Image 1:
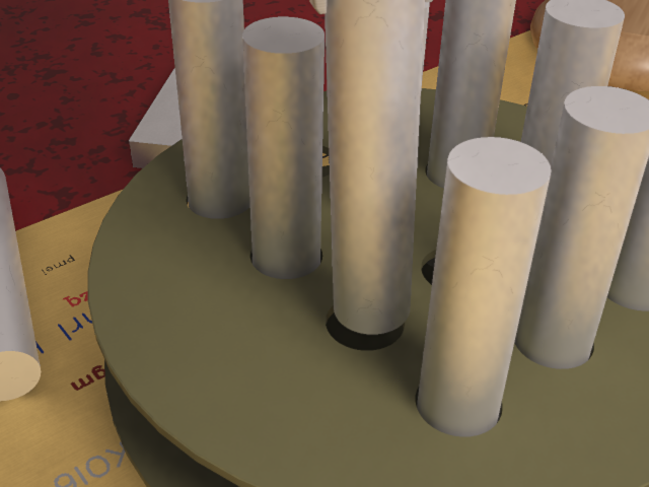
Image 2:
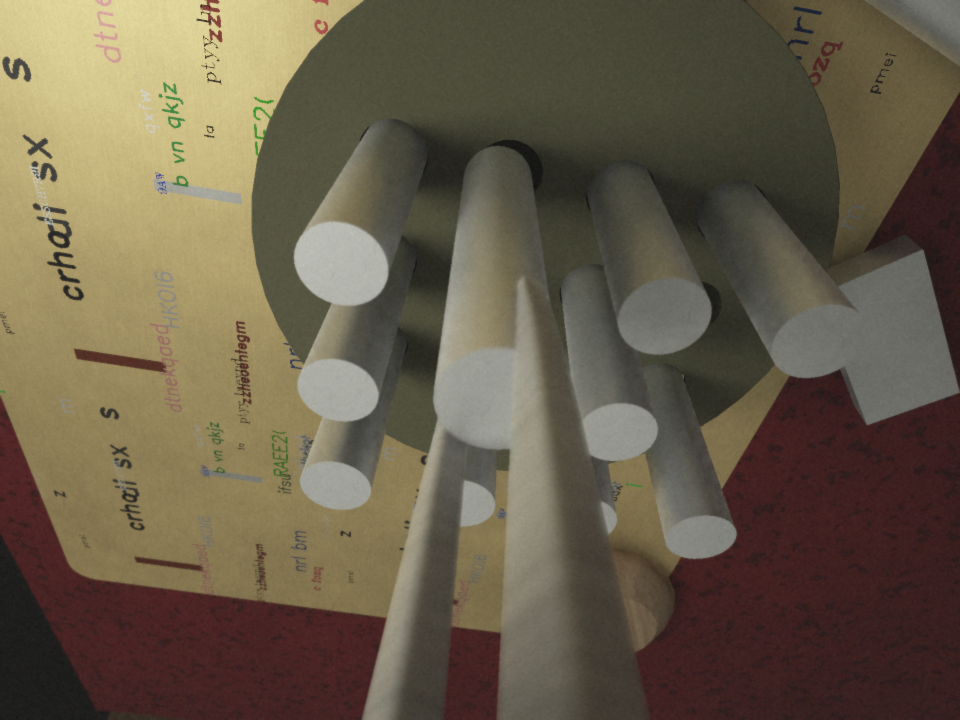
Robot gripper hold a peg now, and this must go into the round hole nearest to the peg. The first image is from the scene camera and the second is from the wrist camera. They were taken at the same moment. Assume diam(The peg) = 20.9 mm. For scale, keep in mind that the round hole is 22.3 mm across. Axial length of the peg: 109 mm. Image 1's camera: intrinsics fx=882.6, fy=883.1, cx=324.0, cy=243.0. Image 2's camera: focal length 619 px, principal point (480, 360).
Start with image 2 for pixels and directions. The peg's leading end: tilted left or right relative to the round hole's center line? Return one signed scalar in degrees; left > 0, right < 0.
+1

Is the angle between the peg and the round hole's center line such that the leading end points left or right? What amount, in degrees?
Left, 1 degree

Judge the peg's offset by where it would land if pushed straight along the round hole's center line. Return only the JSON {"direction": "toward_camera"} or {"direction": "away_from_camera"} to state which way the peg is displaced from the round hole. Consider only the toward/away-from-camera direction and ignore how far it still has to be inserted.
{"direction": "toward_camera"}

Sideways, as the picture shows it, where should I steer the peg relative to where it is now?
Further right

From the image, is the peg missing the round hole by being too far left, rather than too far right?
Yes

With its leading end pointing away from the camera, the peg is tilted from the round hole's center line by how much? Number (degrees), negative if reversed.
+2

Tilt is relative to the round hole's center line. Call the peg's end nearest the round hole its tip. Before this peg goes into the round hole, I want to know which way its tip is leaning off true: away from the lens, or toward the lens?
Away from the lens
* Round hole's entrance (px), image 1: (364, 322)
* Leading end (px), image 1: (371, 306)
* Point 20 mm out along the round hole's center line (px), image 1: (368, 268)
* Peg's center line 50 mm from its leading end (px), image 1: (373, 154)
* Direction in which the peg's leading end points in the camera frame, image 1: [0.03, 0.77, 0.64]
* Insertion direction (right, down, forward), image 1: [-0.02, 0.78, 0.63]
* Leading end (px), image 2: (497, 180)
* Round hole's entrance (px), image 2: (508, 174)
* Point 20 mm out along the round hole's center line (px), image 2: (507, 199)
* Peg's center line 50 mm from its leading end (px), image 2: (497, 248)
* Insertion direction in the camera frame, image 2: [0.05, -0.60, 0.80]
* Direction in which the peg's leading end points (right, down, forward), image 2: [0.02, -0.57, 0.82]
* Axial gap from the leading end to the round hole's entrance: 9.0 mm
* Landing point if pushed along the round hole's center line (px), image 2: (498, 170)
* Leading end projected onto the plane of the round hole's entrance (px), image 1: (370, 330)
